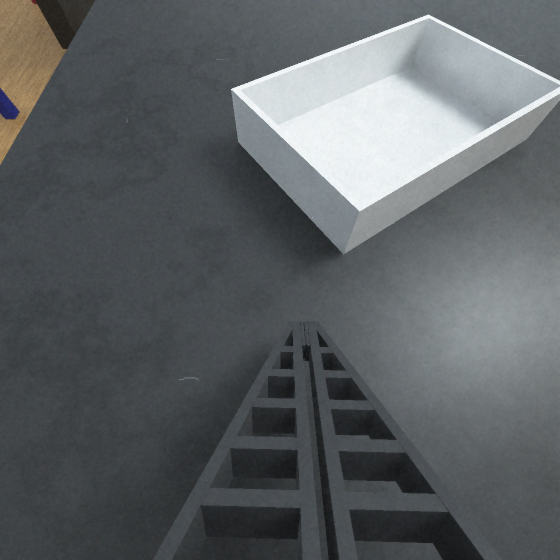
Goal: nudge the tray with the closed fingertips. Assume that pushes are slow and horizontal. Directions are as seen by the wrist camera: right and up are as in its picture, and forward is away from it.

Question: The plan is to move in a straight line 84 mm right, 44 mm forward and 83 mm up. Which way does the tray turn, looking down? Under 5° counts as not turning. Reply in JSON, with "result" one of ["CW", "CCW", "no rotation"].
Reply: {"result": "no rotation"}
